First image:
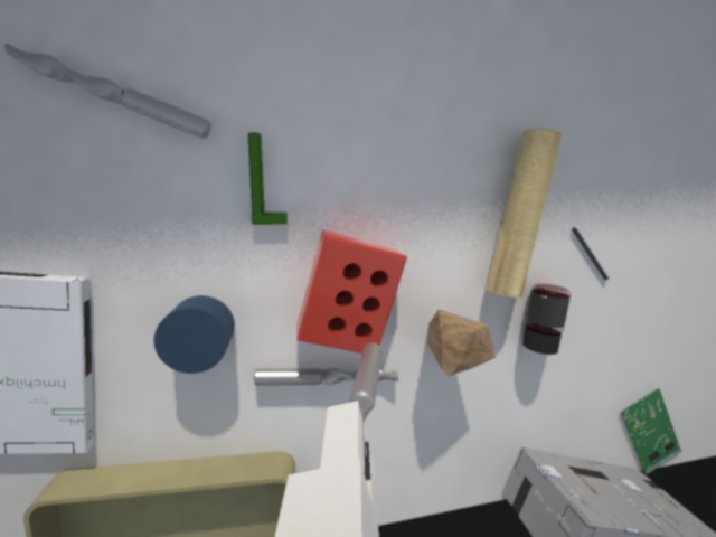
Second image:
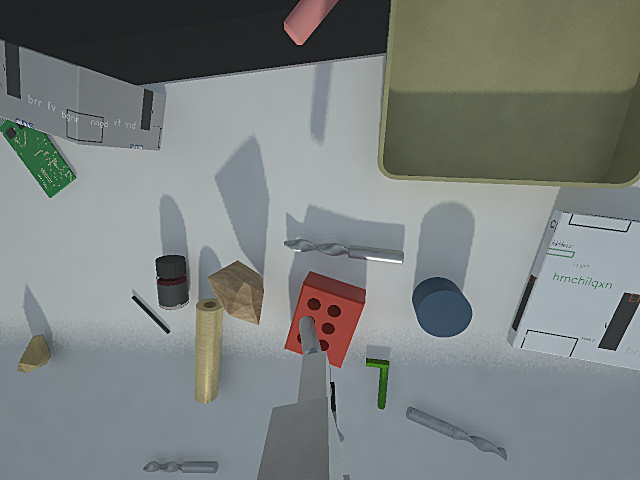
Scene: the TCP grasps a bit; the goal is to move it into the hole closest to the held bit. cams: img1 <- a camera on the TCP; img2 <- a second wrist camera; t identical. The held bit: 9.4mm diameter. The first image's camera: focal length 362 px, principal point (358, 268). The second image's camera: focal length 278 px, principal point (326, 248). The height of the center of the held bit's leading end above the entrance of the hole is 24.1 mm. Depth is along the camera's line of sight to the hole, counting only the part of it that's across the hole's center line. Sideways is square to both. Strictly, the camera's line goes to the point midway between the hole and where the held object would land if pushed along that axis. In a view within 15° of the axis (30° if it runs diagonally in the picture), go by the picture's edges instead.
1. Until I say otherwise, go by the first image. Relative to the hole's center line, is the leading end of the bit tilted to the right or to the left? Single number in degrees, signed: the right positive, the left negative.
19
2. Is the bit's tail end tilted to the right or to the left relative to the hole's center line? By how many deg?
left, 19 degrees
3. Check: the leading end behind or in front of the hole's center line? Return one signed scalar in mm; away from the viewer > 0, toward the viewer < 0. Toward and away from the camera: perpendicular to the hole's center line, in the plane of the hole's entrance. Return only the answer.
0.1
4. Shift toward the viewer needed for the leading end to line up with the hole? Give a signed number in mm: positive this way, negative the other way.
0.1
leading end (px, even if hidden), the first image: (372, 351)
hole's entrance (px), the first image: (363, 331)
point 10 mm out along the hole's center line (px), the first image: (367, 338)
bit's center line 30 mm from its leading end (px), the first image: (364, 391)
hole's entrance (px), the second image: (313, 304)
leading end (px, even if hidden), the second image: (306, 322)
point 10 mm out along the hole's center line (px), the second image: (311, 311)
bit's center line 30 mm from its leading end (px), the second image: (311, 349)
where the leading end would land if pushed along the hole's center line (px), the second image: (313, 304)
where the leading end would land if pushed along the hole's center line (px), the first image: (363, 331)
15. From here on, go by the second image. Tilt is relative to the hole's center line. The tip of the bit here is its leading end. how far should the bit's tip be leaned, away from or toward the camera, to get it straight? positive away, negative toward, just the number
-12°
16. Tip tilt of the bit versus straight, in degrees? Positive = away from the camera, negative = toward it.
+12°
